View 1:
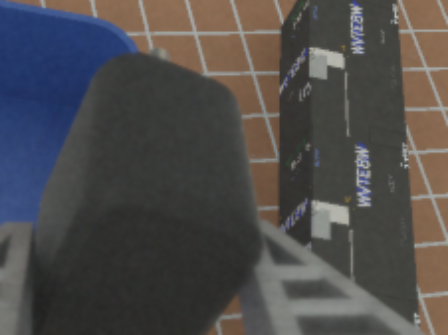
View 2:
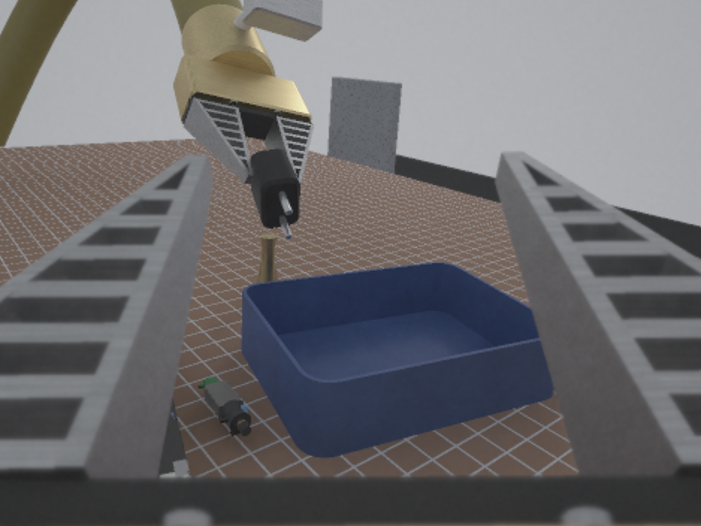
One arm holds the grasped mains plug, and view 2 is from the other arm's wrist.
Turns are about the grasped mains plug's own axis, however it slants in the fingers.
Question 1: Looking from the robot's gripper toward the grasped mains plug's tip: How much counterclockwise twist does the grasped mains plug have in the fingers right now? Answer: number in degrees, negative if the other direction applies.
-22.3
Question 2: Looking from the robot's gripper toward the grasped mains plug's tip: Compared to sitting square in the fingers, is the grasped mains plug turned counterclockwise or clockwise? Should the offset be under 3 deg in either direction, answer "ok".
Clockwise
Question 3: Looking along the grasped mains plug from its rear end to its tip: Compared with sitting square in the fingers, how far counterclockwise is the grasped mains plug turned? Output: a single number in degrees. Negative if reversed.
-22.3
